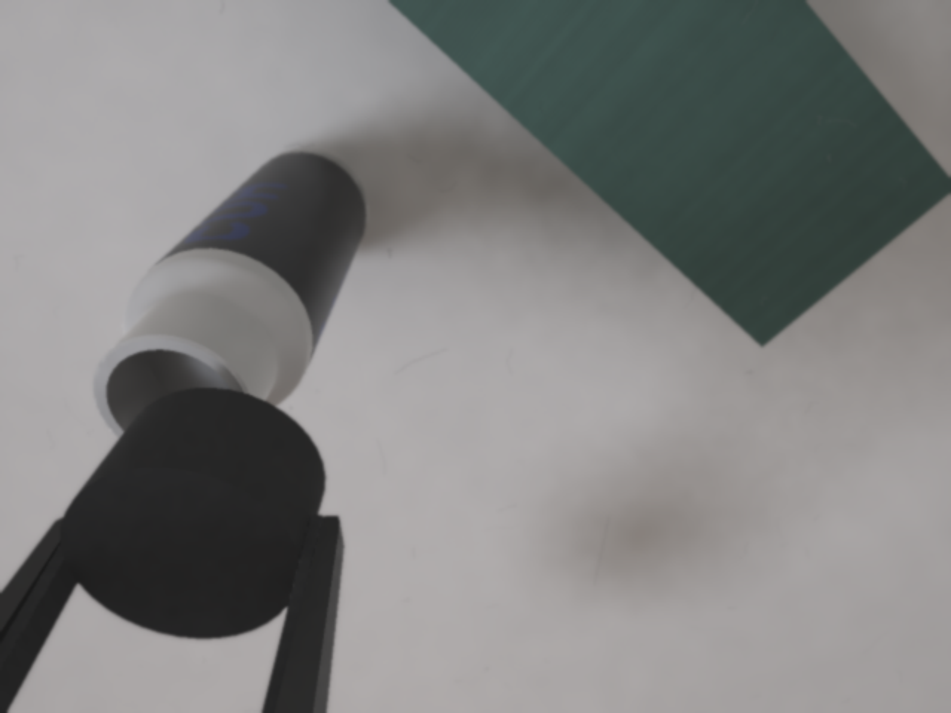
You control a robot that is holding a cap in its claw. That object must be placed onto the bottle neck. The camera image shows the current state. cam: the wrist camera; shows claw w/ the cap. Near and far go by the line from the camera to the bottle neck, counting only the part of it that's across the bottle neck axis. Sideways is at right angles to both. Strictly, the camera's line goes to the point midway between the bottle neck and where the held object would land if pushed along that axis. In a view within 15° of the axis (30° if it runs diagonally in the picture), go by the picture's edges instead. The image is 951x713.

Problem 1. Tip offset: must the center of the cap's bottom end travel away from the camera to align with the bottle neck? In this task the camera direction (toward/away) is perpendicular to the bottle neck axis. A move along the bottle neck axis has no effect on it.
no
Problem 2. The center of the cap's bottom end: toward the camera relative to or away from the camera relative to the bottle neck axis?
away
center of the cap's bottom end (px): (226,470)
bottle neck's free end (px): (172,405)
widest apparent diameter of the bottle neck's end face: 160 px
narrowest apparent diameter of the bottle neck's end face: 119 px
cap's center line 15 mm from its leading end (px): (183,557)
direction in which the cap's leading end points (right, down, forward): [0.00, -0.49, 0.87]
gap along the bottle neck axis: 4.0 mm
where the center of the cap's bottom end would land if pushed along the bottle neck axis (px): (235,452)
